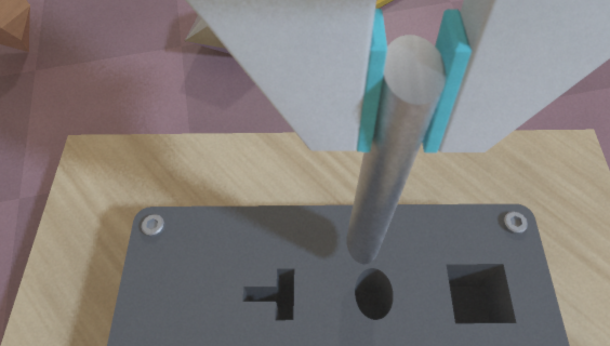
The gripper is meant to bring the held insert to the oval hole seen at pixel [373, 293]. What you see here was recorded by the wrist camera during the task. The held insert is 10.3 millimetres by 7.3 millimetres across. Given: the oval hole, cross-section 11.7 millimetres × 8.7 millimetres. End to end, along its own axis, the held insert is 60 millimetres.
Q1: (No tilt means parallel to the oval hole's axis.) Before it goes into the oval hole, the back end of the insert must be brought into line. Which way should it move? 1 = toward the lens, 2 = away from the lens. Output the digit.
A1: 2
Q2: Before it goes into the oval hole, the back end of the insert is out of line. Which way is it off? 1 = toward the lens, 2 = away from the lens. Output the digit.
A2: 1
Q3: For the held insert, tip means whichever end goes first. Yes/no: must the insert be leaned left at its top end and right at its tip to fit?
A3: yes
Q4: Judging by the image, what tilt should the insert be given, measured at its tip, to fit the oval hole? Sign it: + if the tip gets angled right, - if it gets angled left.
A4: 2.1°
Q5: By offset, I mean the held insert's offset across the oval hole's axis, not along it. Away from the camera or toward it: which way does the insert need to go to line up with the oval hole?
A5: toward
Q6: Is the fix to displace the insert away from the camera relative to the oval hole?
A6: No
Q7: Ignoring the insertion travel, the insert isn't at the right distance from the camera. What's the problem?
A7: It's too far from the camera.
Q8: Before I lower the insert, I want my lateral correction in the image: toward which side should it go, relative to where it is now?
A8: The right.
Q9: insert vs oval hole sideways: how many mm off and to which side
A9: 5 mm, left
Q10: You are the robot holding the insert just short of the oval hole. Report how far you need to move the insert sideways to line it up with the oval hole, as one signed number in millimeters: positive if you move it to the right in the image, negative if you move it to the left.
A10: +5 mm
